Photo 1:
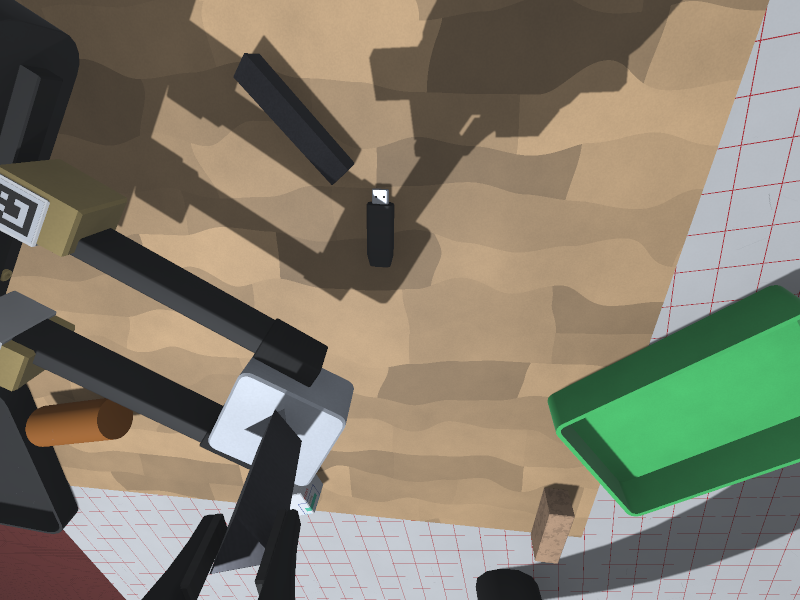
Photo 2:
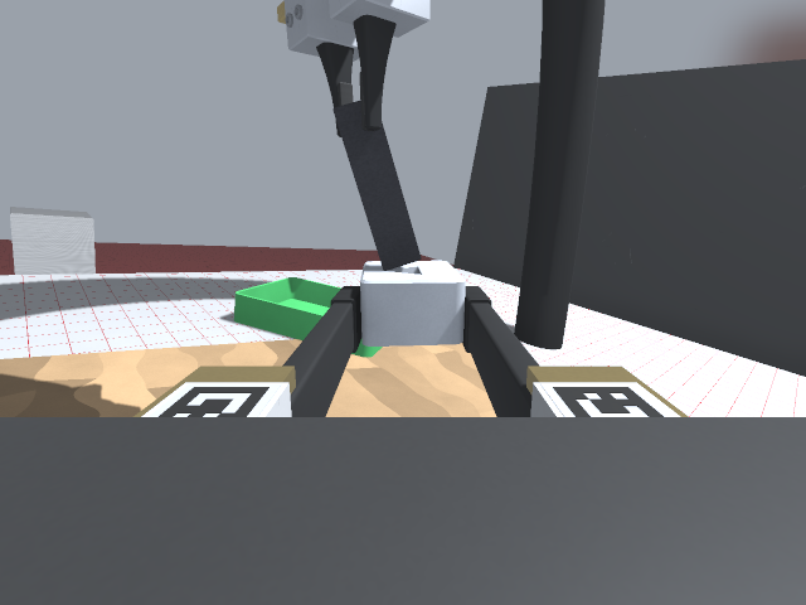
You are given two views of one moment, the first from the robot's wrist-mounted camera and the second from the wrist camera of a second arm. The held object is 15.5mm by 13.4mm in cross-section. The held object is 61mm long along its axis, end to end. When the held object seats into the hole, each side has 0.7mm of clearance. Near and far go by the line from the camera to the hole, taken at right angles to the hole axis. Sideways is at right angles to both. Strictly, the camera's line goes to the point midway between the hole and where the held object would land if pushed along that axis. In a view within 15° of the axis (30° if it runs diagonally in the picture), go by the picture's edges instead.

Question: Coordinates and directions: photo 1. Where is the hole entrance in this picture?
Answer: (272, 429)
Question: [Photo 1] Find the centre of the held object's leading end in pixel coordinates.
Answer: (278, 431)
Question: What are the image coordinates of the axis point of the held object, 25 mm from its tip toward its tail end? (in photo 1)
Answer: (267, 467)
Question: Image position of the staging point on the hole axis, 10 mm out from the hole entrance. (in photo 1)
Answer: (263, 448)
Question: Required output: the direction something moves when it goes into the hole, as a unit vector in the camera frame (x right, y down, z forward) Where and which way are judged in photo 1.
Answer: [0.03, -0.38, 0.93]
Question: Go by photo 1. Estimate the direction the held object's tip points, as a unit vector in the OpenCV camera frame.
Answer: [-0.14, -0.15, 0.98]
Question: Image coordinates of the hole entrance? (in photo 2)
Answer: (406, 270)
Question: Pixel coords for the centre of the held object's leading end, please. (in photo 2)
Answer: (401, 264)
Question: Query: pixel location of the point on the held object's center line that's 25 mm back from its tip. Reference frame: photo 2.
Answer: (382, 202)
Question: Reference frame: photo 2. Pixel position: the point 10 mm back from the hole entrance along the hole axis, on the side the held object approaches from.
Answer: (406, 244)
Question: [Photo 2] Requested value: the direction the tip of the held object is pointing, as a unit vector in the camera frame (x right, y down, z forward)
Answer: [0.28, 0.93, 0.23]
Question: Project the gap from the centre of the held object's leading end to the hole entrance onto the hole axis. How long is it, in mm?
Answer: 1.9 mm
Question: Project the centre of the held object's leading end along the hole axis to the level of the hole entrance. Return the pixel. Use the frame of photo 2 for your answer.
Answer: (401, 269)
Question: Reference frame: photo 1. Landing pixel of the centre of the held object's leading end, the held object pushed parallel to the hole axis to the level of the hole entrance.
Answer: (280, 428)
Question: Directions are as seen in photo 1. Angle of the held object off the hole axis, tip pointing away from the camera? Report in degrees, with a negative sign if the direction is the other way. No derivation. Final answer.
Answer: 16
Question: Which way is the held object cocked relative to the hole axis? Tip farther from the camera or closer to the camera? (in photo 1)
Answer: farther
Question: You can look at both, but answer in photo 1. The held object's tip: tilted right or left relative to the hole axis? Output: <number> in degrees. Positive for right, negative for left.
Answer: -3
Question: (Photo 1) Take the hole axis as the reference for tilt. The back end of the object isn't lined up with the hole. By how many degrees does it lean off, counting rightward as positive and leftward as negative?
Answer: +3°
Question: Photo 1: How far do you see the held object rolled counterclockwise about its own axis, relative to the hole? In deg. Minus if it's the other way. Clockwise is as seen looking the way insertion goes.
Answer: 34
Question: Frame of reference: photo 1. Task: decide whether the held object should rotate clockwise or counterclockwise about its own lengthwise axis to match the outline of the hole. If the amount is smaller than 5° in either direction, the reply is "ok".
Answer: clockwise
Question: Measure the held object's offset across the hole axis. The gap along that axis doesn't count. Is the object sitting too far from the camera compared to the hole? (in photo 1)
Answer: No
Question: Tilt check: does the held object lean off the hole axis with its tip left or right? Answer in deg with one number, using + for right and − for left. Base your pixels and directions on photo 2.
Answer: 16
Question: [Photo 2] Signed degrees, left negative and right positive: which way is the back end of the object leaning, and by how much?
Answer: -16°
